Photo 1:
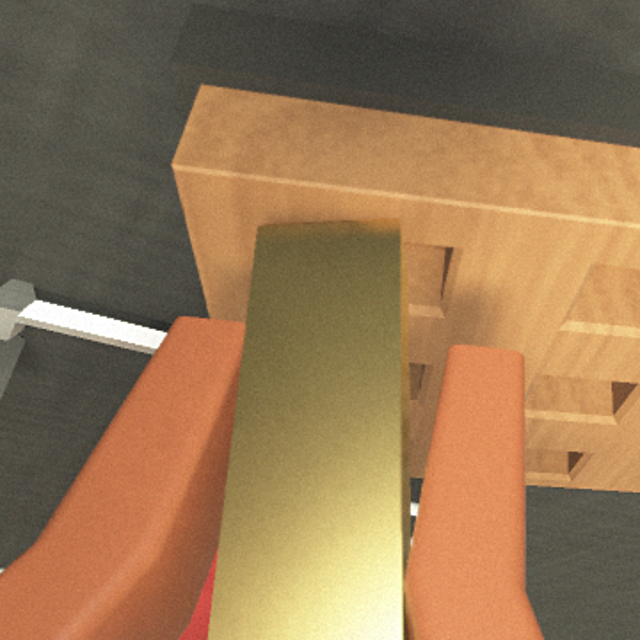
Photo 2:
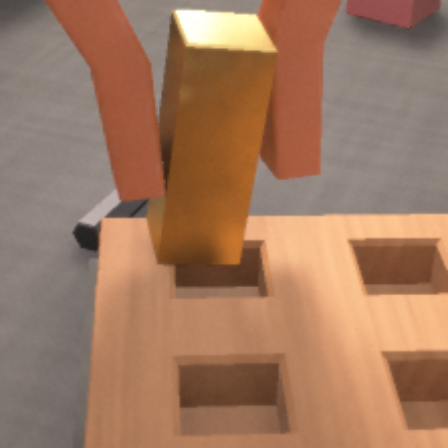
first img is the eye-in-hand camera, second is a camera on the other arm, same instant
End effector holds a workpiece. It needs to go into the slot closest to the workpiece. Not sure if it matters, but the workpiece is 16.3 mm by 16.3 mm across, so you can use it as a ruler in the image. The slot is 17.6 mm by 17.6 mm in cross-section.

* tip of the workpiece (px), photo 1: [339, 253]
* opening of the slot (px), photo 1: [380, 277]
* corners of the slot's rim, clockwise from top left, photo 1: [311, 235], [453, 252], [438, 314], [313, 301]
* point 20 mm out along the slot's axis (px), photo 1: [357, 425]
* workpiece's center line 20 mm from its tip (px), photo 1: [331, 410]
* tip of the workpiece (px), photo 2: [191, 243]
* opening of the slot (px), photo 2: [219, 268]
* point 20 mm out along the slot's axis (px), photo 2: [221, 179]
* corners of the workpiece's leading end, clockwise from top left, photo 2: [148, 222], [221, 223], [235, 265], [159, 264]
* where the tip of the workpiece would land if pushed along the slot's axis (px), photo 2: [191, 248]
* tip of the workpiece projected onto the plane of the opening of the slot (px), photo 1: [340, 245]
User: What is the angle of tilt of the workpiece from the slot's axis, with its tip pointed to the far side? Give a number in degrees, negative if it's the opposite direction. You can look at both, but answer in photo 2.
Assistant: -0.2
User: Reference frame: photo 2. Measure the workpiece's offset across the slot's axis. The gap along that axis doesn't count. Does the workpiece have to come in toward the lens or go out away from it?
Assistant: in
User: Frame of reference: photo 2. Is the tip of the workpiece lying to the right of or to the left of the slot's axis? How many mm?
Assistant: 5.7 mm left
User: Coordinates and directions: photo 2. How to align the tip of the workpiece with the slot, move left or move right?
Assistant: right
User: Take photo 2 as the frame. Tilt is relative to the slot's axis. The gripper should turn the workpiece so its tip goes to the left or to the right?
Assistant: So the tip goes to the right.
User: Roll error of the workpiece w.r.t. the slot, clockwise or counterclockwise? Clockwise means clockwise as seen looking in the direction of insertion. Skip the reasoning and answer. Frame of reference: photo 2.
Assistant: counterclockwise
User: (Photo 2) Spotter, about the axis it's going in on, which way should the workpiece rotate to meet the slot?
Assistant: Clockwise
